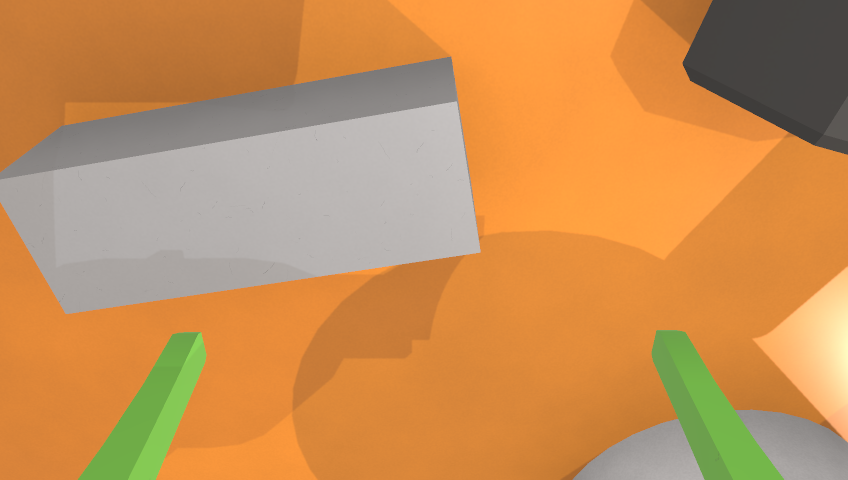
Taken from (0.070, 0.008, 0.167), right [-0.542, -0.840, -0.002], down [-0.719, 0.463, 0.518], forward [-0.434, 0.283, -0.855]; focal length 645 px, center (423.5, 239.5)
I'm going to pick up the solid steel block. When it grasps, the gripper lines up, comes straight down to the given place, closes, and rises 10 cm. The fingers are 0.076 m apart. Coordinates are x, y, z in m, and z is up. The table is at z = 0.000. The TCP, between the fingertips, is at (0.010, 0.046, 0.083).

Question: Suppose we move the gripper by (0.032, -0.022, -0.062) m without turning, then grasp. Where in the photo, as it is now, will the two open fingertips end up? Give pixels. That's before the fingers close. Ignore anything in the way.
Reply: (260, 25) and (604, 23)

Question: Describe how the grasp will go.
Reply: The fingers miss it, and close on air.

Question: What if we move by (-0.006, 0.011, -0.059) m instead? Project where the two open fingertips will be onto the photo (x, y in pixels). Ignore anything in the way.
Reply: (253, 224) and (550, 223)
